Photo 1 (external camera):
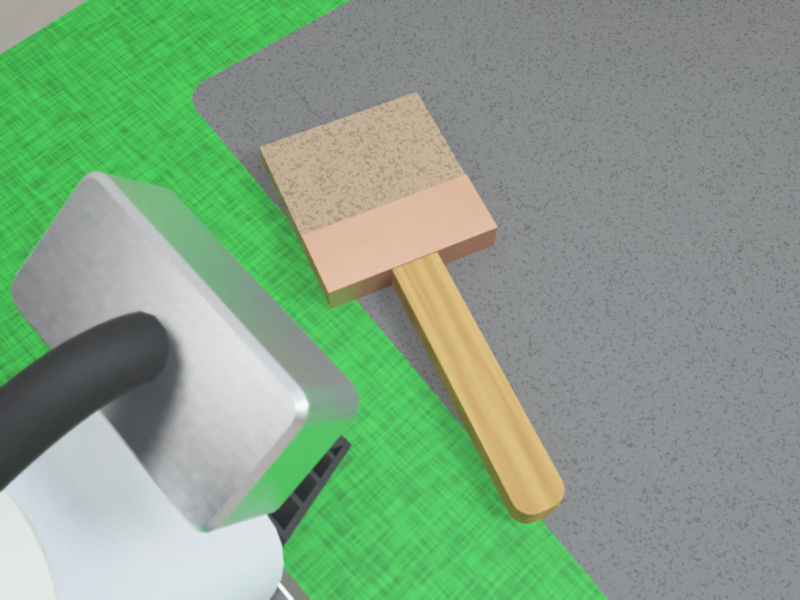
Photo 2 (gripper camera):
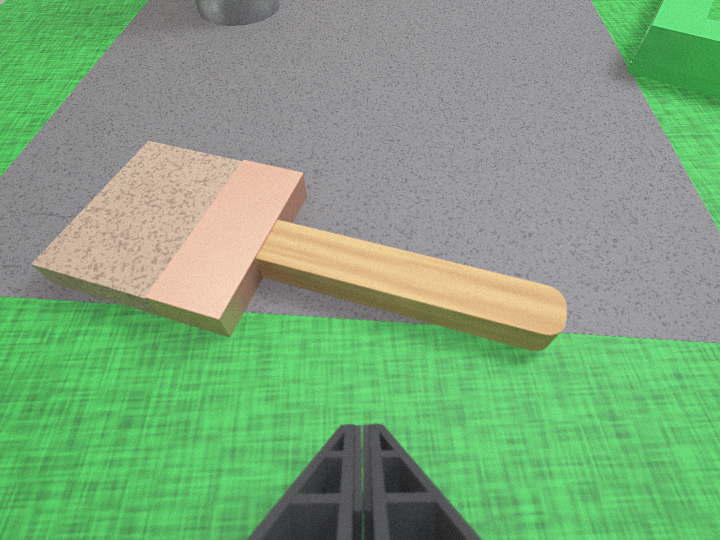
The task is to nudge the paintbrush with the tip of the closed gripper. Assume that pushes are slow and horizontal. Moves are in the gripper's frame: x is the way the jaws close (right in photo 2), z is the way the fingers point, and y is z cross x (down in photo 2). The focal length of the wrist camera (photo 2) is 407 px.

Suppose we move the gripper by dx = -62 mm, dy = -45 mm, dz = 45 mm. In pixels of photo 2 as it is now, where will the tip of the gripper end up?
[184, 260]

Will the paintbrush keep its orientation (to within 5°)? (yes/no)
no

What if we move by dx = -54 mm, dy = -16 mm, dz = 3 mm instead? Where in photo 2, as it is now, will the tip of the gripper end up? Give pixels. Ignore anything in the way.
[154, 393]
